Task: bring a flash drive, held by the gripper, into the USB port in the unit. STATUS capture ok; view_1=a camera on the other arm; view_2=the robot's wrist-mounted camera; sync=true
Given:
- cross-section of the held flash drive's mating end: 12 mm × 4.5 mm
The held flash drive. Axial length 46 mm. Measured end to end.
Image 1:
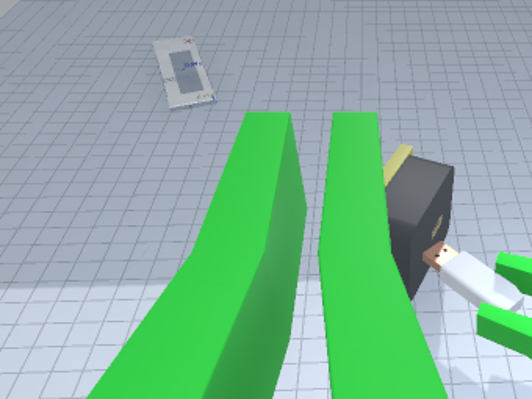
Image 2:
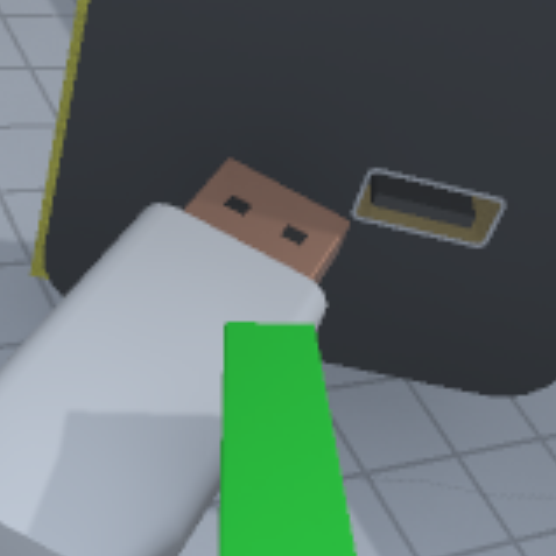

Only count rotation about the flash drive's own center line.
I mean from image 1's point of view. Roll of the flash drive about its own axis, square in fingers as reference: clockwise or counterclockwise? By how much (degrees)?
18° clockwise
